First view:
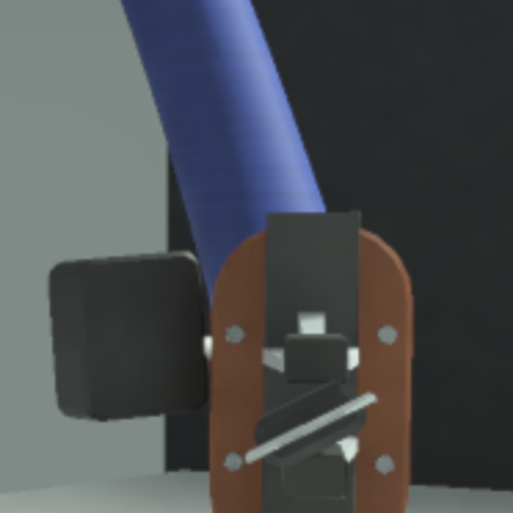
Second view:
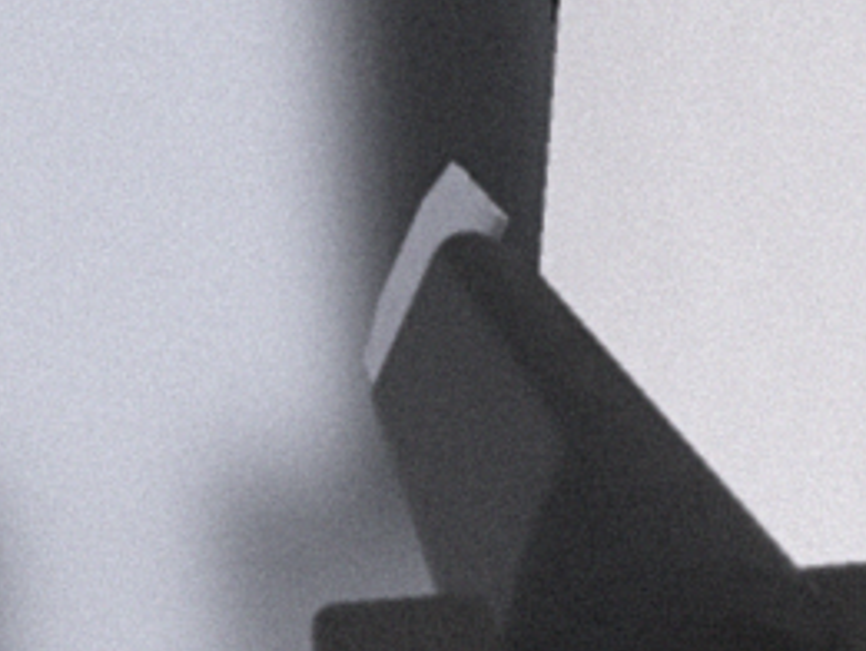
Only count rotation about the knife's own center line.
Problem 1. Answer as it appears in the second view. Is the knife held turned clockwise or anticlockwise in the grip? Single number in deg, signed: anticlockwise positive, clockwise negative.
-28

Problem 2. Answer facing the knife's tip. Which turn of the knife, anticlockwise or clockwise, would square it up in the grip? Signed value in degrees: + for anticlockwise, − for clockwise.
-28

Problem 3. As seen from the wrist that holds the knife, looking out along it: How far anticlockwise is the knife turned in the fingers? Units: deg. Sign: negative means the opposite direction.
-28

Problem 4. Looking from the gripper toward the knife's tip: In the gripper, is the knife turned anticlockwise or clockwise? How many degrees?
28 degrees clockwise
